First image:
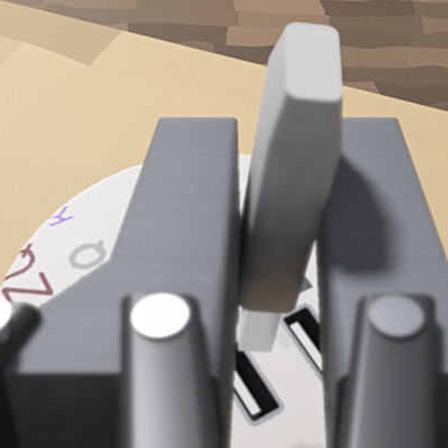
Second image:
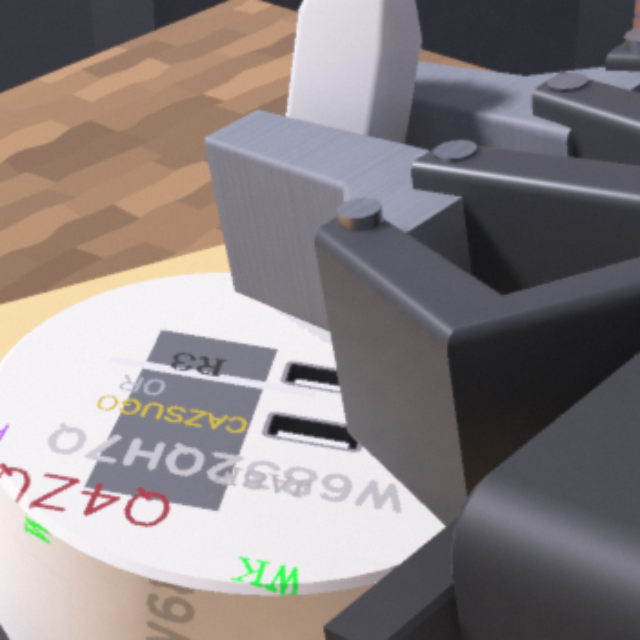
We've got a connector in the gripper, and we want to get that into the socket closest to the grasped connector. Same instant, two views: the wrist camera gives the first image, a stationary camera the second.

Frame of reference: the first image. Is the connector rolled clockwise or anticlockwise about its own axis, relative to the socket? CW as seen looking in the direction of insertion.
Clockwise

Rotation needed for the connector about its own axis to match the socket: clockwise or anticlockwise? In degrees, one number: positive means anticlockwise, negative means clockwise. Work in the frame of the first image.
33

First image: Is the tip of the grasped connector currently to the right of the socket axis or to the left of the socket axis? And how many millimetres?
0 mm

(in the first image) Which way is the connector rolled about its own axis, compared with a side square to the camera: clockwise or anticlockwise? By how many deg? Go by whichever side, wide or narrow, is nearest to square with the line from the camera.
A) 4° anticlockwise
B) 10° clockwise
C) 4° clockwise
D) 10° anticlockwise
D

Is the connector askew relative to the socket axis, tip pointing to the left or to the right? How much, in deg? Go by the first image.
1° left

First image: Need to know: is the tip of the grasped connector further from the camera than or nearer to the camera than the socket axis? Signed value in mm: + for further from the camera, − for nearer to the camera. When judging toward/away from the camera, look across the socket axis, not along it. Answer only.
1

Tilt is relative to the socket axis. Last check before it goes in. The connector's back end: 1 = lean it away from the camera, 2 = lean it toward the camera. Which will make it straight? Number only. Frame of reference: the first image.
1

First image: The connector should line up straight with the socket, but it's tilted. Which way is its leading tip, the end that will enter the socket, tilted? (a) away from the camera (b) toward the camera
a
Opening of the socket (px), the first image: x=244, y=380
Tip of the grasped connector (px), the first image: x=255, y=312
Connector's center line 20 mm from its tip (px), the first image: x=275, y=227
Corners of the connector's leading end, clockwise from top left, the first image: x=240, y=273, x=272, y=275, x=271, y=353, x=237, y=351
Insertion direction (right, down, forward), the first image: [-0.13, 0.73, 0.67]
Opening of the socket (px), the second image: x=314, y=431
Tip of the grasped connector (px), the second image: x=317, y=325
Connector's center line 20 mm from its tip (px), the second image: x=336, y=191
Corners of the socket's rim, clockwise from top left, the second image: x=273, y=414, x=361, y=429, x=356, y=450, x=266, y=434
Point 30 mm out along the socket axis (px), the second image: x=333, y=239
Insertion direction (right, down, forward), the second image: [-0.09, 0.85, 0.51]
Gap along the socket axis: 17 mm
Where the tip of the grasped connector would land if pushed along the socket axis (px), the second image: x=306, y=429
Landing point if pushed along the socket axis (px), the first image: x=243, y=373

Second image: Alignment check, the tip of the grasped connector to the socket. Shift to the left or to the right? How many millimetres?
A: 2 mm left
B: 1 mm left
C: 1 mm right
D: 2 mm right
C

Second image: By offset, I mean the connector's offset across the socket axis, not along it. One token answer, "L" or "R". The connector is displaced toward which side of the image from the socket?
L
